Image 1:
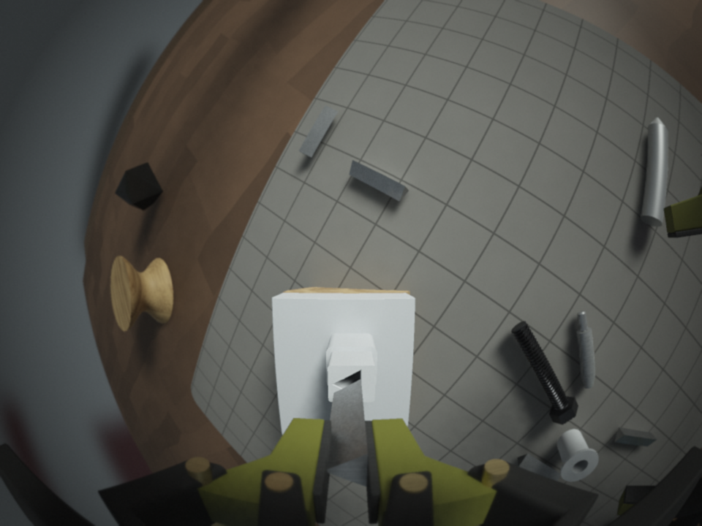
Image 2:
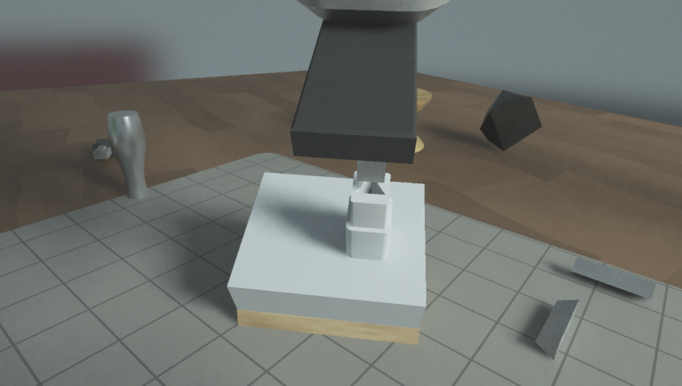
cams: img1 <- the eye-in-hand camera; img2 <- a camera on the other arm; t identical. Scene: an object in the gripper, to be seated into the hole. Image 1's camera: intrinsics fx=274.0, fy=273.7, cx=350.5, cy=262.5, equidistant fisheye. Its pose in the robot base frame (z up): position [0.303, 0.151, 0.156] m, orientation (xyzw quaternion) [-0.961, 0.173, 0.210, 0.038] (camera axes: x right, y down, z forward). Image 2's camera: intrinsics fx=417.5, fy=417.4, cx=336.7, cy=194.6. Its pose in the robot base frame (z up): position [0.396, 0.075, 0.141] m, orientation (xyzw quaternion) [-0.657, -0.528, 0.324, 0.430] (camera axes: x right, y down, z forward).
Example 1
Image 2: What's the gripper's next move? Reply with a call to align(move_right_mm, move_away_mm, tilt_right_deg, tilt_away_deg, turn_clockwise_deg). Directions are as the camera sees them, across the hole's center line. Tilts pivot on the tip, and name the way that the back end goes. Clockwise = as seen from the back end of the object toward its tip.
align(0.2, 0.1, 0, 0, 0)
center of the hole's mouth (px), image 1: (351, 384)
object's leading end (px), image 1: (351, 392)
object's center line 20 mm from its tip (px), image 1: (352, 426)
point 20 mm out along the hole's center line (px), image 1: (351, 413)
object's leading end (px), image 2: (371, 176)
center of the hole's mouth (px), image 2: (371, 187)
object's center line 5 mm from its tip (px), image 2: (371, 167)
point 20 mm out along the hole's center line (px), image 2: (373, 149)
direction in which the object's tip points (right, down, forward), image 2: [0.03, 0.65, 0.76]
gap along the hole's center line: 6 mm
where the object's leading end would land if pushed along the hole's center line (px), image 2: (370, 187)
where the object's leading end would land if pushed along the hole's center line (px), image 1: (351, 384)
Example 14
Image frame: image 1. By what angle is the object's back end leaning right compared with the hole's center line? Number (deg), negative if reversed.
0.1
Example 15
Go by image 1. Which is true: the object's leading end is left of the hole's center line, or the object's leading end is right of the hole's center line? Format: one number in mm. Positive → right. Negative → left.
0
